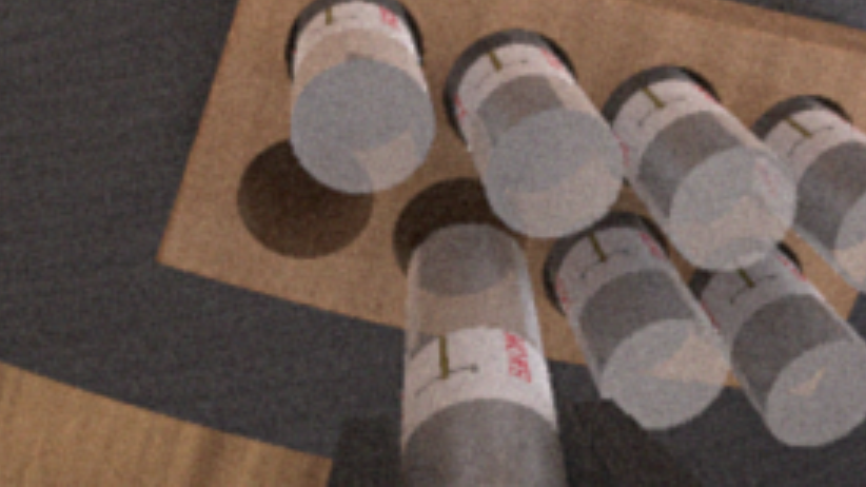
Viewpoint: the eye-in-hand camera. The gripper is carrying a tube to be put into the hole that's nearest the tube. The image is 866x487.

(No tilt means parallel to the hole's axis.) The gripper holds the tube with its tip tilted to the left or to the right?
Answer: The tip is tilted to the right.

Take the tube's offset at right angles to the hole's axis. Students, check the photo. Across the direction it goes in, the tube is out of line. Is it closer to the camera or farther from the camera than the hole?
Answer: Farther
